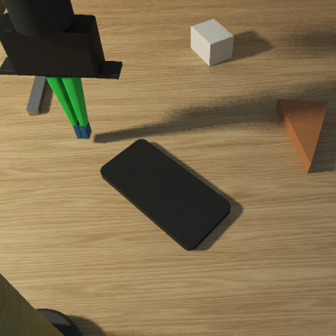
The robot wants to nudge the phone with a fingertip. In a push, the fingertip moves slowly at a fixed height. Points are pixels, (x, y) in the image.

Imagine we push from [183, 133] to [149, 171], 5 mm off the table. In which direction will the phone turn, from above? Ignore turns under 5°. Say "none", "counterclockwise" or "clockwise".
counterclockwise
